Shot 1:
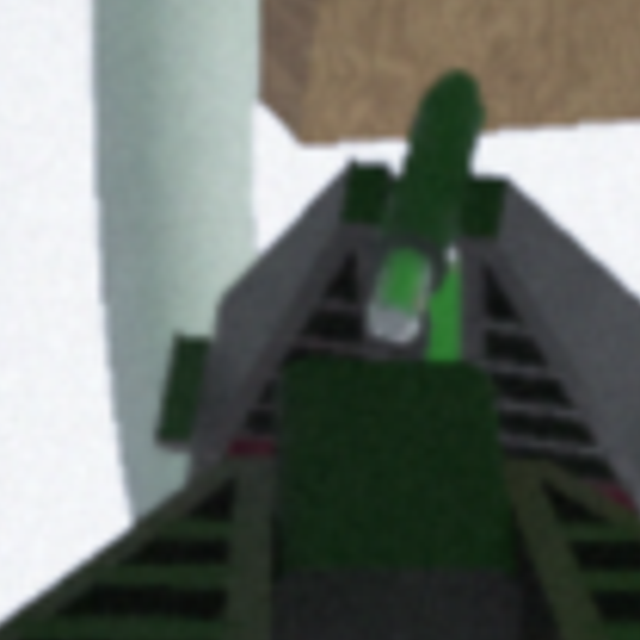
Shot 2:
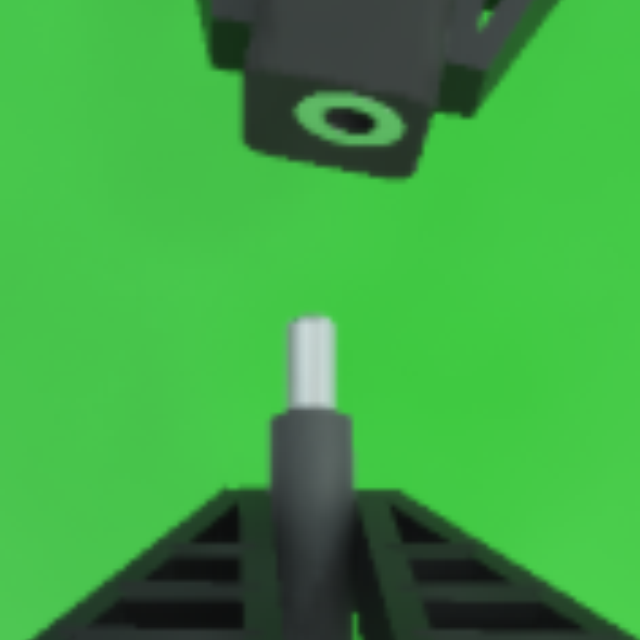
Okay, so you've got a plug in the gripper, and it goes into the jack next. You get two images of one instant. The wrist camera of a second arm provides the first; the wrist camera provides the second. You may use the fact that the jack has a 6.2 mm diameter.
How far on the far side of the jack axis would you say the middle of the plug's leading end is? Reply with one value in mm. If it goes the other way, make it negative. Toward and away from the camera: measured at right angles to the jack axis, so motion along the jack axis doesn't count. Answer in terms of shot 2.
2.1

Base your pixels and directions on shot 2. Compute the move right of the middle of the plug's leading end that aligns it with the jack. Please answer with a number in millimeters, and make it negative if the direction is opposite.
-0.4
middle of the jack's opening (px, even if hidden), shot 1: x=397, y=472
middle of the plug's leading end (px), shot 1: x=392, y=323
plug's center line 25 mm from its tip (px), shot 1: x=426, y=202
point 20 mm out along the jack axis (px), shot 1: x=389, y=352
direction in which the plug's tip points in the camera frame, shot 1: [-0.19, 0.63, -0.75]
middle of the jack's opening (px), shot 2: x=349, y=120
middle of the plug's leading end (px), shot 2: x=311, y=320
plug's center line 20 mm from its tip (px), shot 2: x=311, y=503
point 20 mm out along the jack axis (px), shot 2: x=313, y=292
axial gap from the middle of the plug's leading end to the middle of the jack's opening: 22.4 mm
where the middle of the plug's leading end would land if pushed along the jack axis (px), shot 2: x=351, y=129
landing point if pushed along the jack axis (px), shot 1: x=401, y=455

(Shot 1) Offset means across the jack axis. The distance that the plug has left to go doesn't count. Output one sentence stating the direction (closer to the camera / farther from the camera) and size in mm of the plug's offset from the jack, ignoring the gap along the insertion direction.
The plug is 2.0 mm closer to the camera.
